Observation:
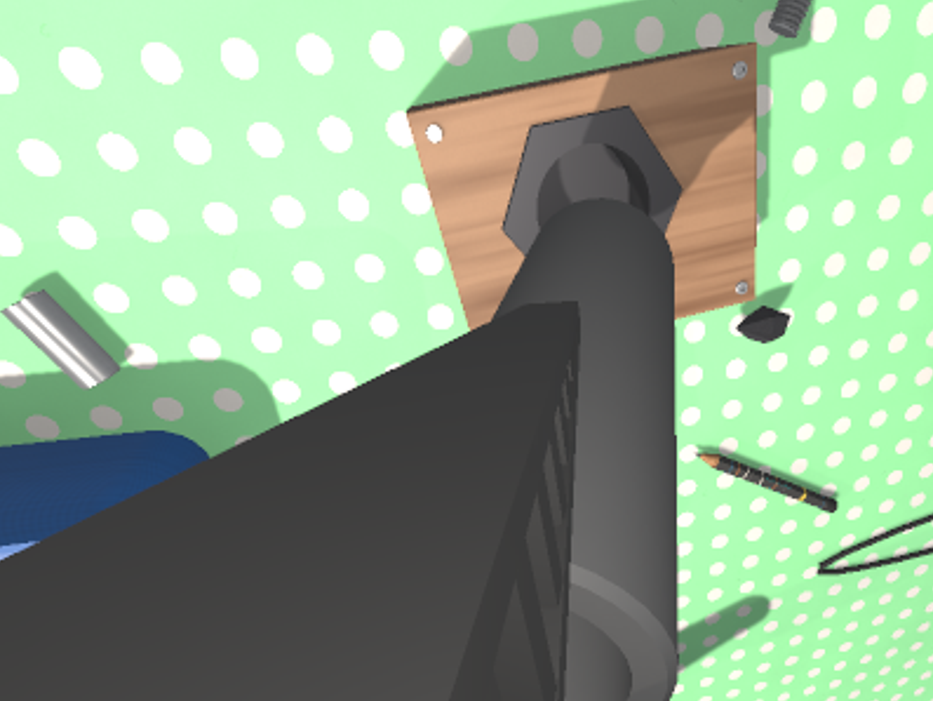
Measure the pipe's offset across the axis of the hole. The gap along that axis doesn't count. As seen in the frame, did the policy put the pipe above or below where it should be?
Below
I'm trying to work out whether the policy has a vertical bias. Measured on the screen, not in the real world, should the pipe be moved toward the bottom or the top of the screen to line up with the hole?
Top
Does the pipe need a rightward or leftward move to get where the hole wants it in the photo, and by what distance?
Rightward, 9 mm
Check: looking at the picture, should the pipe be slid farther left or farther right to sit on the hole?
Farther right
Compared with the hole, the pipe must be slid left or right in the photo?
Right
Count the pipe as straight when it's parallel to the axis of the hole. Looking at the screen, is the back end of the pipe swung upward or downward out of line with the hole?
downward
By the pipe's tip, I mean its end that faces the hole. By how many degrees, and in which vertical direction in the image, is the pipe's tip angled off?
6° up
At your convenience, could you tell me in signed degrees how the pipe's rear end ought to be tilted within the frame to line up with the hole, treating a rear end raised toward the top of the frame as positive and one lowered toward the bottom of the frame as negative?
+6°
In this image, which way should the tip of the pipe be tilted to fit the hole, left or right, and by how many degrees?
Left, 20 degrees
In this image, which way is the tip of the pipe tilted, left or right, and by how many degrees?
Right, 20 degrees
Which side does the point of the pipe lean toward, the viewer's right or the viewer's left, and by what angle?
The viewer's right, 20°
